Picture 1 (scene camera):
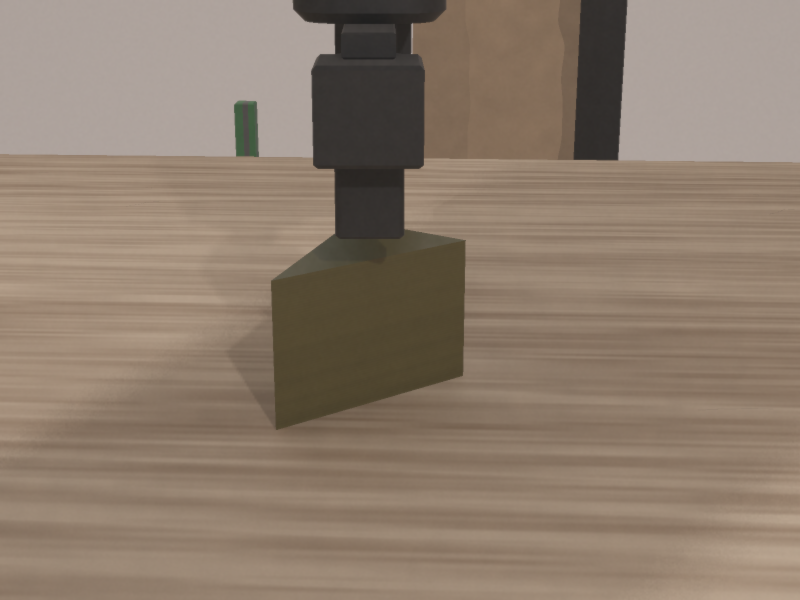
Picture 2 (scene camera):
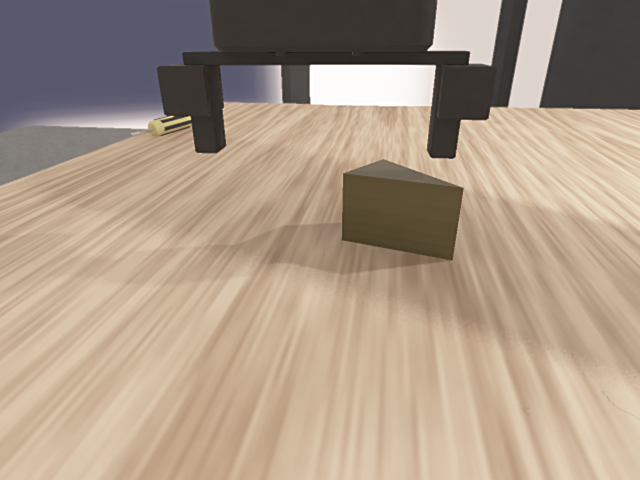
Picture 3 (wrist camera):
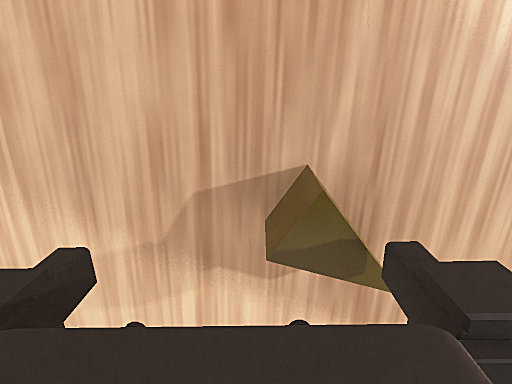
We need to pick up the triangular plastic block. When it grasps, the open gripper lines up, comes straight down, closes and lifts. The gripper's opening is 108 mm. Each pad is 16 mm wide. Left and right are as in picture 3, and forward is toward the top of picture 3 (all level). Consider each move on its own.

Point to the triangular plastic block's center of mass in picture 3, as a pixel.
(322, 229)

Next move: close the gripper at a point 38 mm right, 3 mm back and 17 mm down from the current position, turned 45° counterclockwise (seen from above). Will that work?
Yes.

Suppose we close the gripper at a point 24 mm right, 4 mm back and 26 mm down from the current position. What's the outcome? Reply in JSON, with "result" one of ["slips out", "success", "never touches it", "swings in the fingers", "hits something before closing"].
{"result": "success"}

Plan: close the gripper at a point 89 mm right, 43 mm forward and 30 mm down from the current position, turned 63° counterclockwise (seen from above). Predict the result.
A finger hits the triangular plastic block on the way in.

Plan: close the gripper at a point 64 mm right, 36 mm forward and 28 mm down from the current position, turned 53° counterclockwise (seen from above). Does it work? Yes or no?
No

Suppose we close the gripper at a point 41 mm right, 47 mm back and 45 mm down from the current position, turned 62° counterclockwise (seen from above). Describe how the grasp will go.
It's held firmly, and lifts cleanly.

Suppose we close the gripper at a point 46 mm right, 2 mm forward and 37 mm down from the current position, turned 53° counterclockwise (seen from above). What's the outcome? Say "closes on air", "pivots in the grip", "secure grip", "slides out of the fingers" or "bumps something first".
secure grip
